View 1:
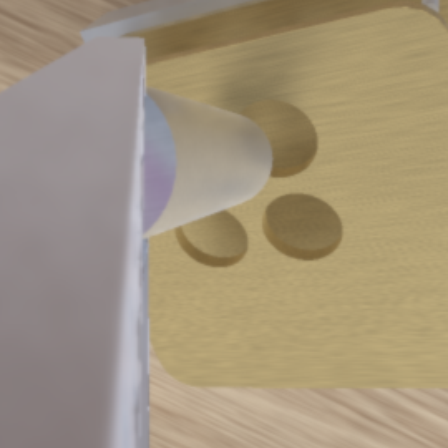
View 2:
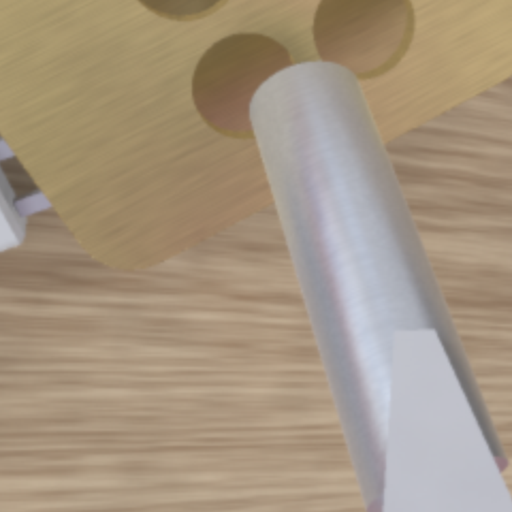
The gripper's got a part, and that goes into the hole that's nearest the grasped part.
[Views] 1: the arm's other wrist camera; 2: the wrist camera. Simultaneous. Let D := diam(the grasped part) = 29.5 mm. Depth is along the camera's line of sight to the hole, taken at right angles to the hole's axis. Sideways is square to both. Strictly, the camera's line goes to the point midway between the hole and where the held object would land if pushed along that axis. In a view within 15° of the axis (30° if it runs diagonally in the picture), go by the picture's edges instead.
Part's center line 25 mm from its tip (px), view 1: x=207, y=159
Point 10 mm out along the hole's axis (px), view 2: x=254, y=98
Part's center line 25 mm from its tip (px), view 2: x=332, y=179
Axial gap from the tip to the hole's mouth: 17.9 mm
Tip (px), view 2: x=305, y=103
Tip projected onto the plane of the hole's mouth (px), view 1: x=241, y=133
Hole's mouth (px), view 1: x=274, y=140
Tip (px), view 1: x=226, y=159
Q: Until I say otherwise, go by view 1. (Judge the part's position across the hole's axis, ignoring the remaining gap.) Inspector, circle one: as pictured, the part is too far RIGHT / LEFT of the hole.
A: Left
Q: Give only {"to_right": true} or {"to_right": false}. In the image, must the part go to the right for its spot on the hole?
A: {"to_right": true}
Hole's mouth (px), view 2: x=247, y=87
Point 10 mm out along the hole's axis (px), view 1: x=267, y=154
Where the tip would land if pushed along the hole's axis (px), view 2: x=288, y=83
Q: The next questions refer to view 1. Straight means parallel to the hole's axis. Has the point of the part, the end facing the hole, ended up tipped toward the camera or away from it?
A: Away from it
